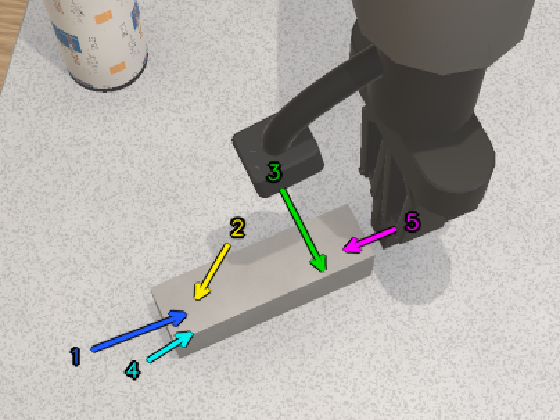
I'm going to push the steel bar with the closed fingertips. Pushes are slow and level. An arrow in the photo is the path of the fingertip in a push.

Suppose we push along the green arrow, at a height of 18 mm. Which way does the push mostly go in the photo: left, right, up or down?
down

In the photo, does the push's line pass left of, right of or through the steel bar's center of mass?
Right of it

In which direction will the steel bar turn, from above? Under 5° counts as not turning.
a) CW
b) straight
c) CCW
a
